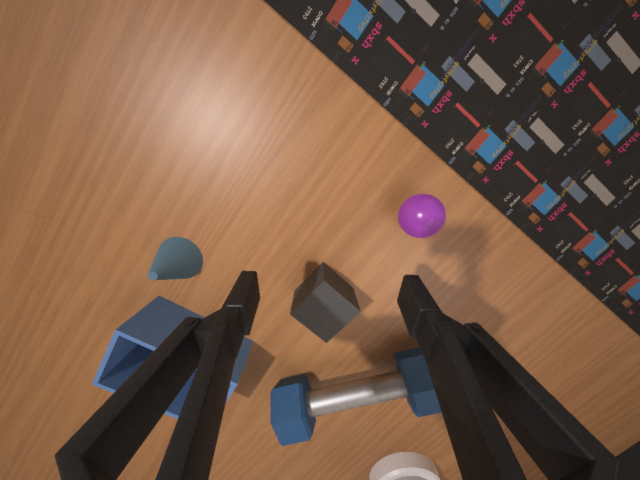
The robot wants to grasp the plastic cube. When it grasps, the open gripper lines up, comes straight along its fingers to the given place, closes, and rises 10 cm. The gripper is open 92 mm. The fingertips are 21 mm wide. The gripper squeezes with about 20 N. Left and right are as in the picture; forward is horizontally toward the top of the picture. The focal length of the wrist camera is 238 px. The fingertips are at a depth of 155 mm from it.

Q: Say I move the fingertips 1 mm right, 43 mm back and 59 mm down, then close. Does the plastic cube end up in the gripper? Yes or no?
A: Yes

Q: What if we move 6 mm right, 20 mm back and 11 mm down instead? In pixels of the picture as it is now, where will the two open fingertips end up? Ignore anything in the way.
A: [272, 304] and [400, 307]

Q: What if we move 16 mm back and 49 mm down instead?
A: [273, 275] and [379, 278]

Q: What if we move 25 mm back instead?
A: [261, 318] and [396, 321]

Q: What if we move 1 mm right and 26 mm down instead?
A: [268, 269] and [389, 272]
